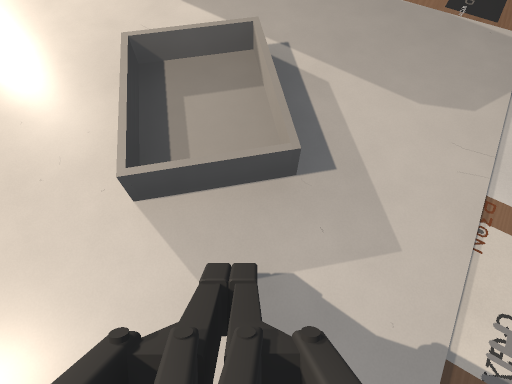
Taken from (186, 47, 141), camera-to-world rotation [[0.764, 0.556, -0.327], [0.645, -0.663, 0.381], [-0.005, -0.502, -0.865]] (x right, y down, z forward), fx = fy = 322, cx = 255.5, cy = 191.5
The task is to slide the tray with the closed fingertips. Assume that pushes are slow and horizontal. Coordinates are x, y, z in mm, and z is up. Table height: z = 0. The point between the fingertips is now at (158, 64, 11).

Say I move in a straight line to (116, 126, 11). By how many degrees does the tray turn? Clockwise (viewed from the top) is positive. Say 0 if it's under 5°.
-11

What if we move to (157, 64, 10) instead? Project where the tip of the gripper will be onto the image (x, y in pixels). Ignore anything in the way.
(229, 286)
